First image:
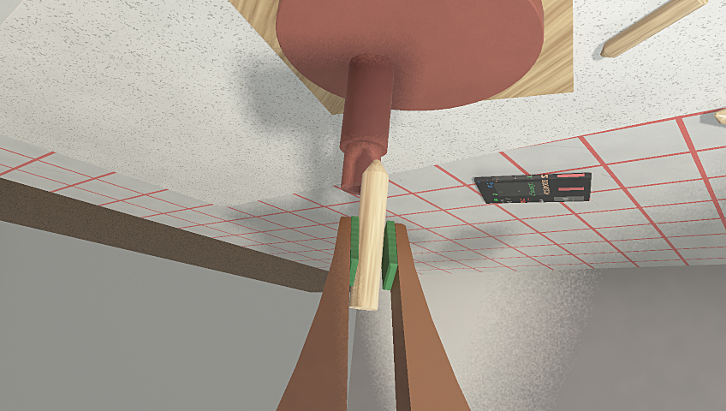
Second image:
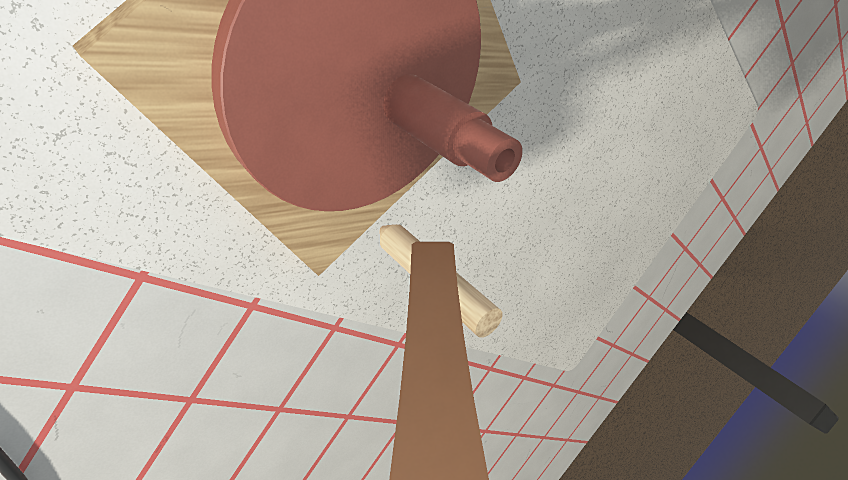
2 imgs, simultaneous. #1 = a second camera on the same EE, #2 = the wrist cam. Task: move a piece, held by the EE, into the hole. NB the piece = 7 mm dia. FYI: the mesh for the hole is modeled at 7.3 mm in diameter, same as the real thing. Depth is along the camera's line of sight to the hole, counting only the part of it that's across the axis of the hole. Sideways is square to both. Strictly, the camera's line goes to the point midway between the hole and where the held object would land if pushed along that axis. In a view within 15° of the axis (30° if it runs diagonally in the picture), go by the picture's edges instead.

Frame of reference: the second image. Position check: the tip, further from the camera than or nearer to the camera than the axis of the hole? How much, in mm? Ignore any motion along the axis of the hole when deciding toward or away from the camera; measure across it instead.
Nearer, 31 mm

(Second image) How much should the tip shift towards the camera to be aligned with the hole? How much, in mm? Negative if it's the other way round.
-31

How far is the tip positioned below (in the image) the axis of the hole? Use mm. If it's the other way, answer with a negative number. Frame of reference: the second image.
32

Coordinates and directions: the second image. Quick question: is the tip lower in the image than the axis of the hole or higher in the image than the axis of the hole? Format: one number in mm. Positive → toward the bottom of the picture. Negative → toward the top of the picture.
32
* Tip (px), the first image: (376, 160)
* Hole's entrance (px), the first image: (359, 189)
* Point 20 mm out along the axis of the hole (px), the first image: (353, 245)
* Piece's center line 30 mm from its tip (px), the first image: (366, 273)
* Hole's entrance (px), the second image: (505, 160)
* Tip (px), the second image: (382, 228)
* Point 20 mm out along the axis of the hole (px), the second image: (557, 192)
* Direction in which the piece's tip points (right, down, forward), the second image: [-0.59, -0.49, 0.64]
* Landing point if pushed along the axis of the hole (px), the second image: (368, 215)
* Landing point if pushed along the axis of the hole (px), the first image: (379, 138)
